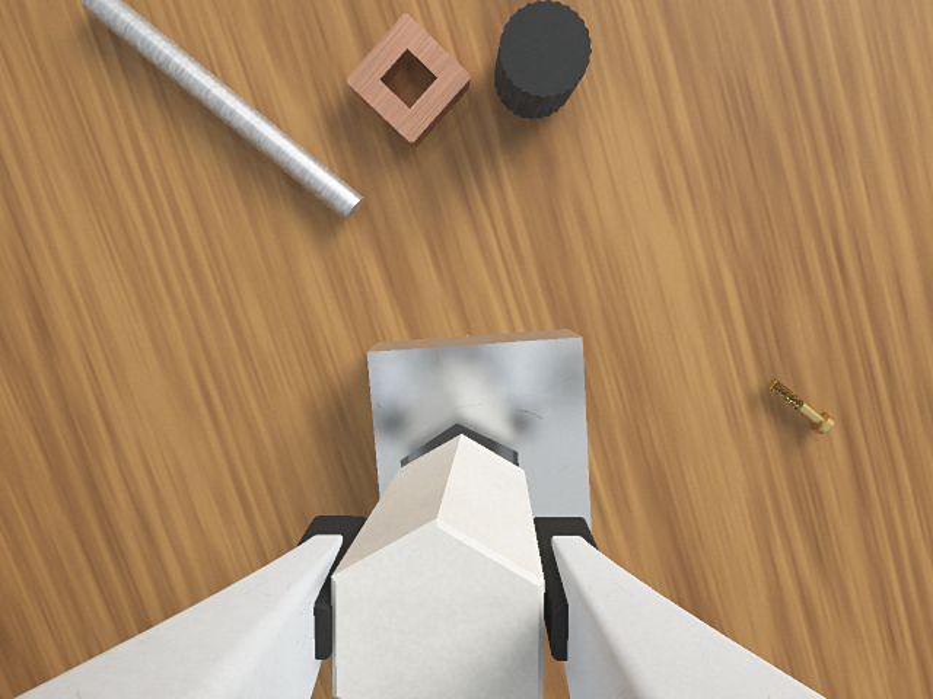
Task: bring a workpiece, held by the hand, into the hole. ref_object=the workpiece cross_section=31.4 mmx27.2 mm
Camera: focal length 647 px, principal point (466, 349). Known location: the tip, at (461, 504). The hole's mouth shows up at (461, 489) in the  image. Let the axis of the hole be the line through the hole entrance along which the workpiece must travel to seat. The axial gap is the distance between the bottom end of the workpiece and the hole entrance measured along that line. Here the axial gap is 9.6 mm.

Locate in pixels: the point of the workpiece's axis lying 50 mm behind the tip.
(442, 607)
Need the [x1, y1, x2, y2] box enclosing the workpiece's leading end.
[402, 441, 520, 566]
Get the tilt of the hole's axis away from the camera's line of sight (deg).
19.5°
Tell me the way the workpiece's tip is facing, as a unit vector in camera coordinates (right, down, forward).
[0.05, -0.05, 1.00]
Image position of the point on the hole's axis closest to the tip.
(461, 504)
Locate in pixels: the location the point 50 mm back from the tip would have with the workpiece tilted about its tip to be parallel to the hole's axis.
(462, 632)
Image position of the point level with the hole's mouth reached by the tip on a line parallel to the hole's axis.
(461, 489)
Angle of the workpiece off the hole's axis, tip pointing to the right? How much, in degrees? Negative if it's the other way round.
3.1
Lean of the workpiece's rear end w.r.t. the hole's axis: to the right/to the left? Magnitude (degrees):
Left, 3.1°
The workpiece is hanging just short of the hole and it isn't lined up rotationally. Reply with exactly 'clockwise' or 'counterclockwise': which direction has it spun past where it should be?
clockwise
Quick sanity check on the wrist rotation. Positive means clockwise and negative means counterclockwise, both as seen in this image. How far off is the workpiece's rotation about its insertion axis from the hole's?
4.0°
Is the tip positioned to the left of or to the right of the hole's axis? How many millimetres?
0.0 mm
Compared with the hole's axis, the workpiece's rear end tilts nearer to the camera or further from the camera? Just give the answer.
Nearer
